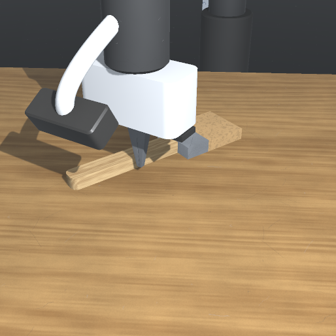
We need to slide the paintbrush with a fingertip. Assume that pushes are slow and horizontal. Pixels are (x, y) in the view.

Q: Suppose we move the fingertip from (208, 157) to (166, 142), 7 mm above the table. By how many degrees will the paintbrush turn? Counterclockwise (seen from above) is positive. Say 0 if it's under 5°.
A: 0
